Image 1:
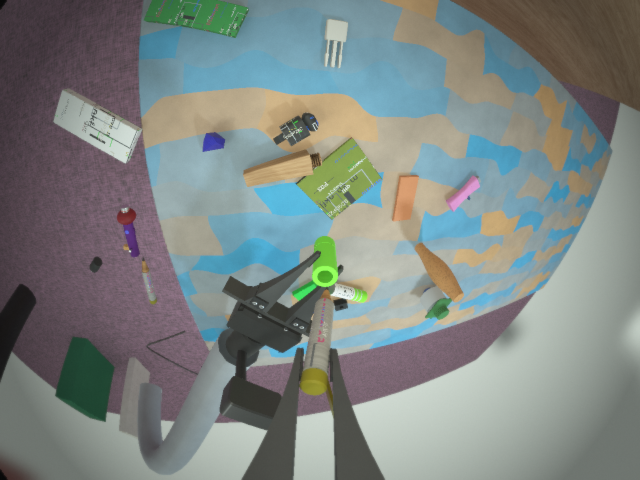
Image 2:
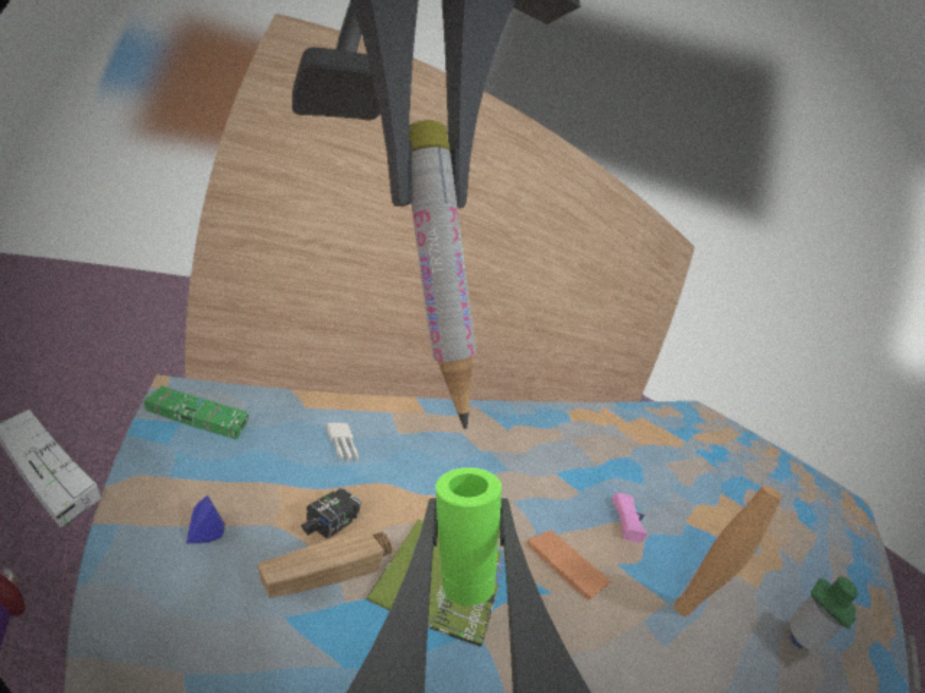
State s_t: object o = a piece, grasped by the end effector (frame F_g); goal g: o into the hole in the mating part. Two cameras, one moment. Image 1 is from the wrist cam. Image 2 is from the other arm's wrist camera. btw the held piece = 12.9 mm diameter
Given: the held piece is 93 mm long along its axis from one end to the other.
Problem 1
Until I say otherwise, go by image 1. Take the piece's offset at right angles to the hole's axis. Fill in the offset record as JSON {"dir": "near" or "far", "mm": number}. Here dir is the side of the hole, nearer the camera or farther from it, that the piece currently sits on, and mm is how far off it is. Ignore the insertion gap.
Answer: {"dir": "near", "mm": 4}
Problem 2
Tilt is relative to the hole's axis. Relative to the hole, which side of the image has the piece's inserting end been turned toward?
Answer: Right
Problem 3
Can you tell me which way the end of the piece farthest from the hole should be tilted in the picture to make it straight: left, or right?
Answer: Right
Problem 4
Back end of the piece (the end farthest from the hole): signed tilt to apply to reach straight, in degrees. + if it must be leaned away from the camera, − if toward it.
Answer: 6°
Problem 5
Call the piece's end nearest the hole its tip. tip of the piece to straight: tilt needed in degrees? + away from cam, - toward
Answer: -6°
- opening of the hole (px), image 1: (325,276)
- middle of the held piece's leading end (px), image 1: (327,287)
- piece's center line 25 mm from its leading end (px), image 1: (324,306)
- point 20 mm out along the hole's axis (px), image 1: (325,291)
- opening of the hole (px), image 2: (468,484)
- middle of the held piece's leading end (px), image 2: (465,428)
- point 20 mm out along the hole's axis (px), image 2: (468,432)
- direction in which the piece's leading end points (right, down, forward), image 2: [0.13, 0.97, 0.21]
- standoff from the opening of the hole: 20 mm
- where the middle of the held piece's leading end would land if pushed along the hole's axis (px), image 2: (465,478)
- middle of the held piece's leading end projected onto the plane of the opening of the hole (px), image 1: (326,273)
